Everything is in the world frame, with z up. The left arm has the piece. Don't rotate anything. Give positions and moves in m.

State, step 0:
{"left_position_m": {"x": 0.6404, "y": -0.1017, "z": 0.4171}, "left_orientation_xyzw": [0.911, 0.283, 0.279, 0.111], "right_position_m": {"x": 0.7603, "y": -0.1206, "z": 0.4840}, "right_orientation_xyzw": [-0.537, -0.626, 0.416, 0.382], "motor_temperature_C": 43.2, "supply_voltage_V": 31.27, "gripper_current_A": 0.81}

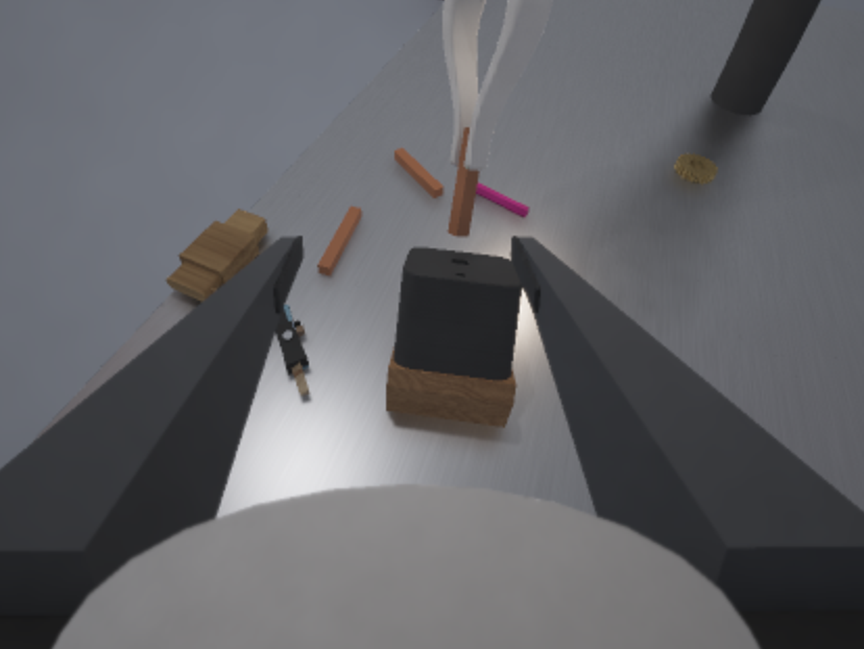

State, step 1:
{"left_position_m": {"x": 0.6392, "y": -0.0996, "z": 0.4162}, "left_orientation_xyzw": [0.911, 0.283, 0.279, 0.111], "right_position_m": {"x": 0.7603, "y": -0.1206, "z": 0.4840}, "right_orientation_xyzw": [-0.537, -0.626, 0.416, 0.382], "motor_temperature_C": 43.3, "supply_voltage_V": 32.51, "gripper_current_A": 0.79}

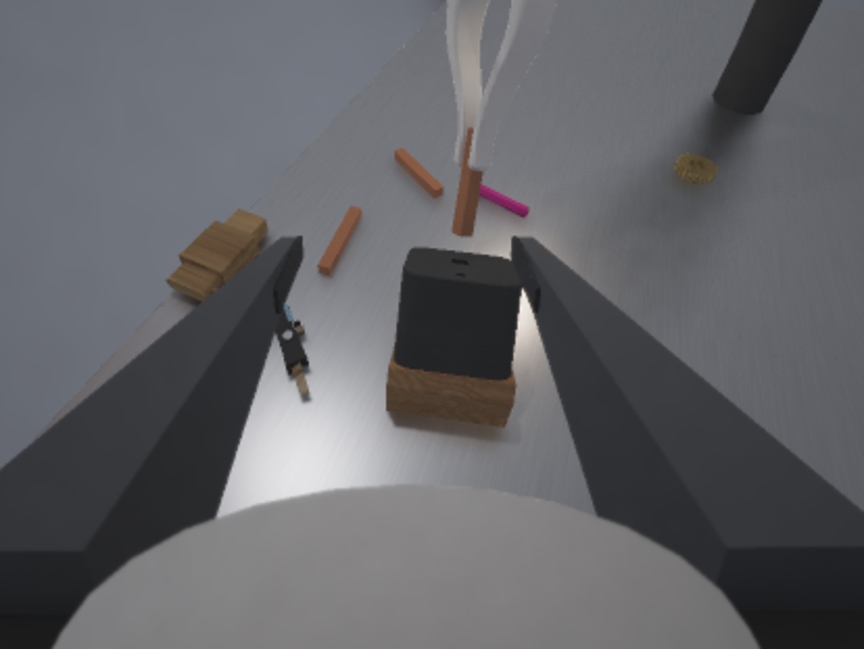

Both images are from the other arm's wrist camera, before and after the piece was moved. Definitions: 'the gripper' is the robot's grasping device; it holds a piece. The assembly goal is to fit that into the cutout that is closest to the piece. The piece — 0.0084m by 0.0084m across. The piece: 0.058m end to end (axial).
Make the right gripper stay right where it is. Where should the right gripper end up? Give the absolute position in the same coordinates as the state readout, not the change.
{"x": 0.7603, "y": -0.1206, "z": 0.4840}
